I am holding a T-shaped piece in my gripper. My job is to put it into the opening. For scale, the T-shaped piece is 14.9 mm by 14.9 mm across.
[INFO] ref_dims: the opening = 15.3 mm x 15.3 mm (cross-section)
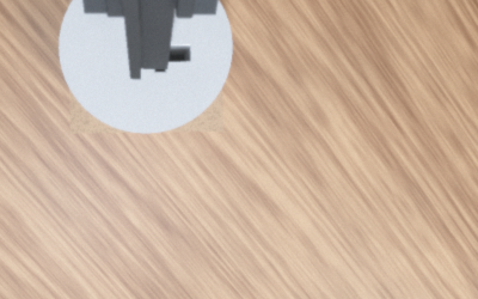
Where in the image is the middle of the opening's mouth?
(172, 53)

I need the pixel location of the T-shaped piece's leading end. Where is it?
(149, 61)

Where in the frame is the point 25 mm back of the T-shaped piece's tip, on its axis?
(149, 40)

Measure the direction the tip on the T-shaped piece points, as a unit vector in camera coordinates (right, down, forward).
[0.01, 0.23, 0.97]

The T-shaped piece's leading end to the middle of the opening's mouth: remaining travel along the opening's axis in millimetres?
Hard to tell from nearly end-on: roughly 4 to 29 mm. A side view would help.

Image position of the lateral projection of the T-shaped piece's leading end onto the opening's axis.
(173, 49)

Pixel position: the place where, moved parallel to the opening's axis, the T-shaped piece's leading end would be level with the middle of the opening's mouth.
(148, 64)

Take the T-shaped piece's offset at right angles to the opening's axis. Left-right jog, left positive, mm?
-10 mm

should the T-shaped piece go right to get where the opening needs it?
yes

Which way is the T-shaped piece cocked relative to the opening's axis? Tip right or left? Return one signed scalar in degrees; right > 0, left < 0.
0

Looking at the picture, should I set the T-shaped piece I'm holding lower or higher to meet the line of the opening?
higher

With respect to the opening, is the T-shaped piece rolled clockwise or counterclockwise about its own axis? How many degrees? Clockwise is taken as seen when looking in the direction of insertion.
2 degrees clockwise

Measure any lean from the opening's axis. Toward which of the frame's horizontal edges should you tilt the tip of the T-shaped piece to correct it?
Toward the top edge

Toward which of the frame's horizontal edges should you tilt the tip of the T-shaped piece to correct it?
Toward the top edge
